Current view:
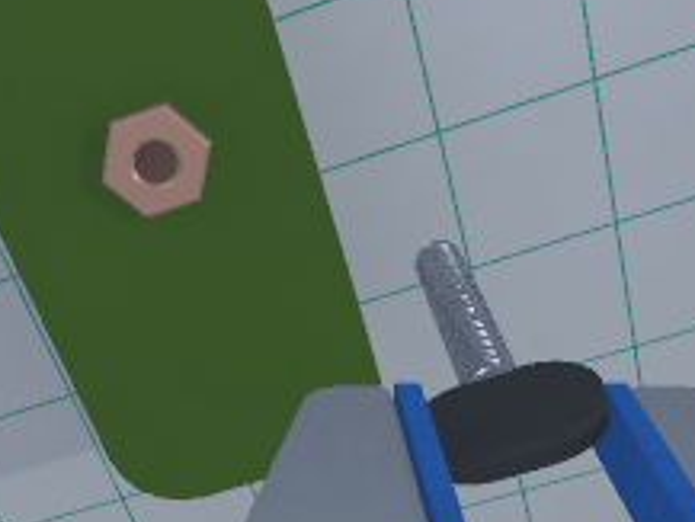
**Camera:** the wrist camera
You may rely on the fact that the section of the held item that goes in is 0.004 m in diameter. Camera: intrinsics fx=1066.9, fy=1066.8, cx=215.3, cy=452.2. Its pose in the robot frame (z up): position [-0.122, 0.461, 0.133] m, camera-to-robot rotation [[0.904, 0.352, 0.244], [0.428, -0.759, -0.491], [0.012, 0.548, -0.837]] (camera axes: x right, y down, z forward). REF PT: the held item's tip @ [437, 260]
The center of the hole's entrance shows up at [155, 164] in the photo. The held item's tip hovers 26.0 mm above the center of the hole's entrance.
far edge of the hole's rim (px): [160, 185]
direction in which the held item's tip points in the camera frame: [0.00, -0.55, 0.84]
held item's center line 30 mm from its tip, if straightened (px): [530, 459]
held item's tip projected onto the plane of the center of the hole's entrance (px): [391, 161]
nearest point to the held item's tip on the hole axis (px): [144, 264]

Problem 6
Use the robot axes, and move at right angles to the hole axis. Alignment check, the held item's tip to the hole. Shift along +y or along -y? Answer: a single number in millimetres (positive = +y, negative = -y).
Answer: -10.7

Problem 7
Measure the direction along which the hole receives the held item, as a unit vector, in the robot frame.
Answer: [0.00, 0.00, -1.00]

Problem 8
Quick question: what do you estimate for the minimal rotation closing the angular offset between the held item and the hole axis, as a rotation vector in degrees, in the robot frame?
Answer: [0, 1, 0]

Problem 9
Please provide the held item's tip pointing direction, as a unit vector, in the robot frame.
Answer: [0.01, 0.01, -1.00]

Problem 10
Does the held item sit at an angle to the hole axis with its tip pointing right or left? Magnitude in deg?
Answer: right, 1°

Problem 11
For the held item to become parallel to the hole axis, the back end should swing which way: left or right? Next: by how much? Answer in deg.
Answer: right, 1°

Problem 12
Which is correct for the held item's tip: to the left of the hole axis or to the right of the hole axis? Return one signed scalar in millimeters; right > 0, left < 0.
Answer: 24.0

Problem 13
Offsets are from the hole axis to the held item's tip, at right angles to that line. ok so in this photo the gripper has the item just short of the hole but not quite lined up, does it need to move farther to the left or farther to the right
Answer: farther to the left
